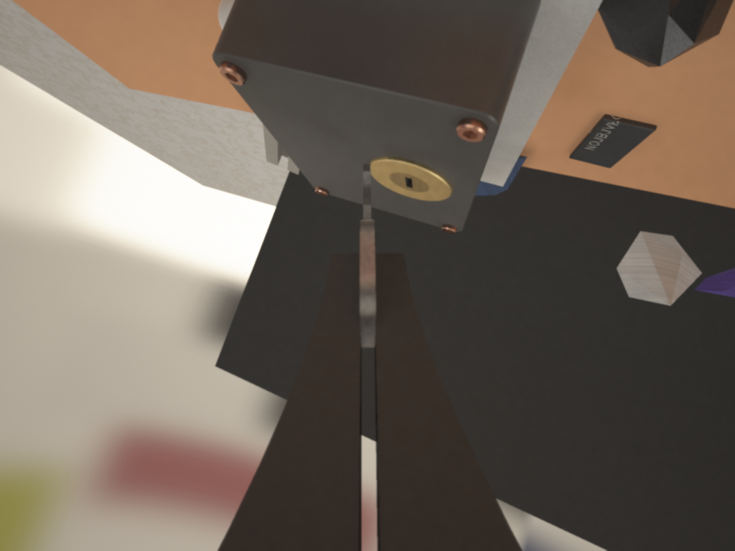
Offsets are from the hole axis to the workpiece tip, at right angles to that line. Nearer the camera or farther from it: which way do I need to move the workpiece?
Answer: Farther from it.

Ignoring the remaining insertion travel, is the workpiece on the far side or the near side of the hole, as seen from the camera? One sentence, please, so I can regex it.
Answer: It is on the near side.

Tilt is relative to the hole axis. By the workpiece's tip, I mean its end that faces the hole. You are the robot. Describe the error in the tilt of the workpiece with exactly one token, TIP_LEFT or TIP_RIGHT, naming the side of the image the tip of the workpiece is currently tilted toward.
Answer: TIP_LEFT

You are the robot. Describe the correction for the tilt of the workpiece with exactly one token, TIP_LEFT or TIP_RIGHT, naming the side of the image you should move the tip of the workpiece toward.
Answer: TIP_RIGHT

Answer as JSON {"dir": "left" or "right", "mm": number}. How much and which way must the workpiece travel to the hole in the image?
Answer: {"dir": "right", "mm": 13.8}

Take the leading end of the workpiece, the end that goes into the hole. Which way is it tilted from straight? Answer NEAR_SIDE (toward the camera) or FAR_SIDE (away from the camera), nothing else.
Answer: FAR_SIDE
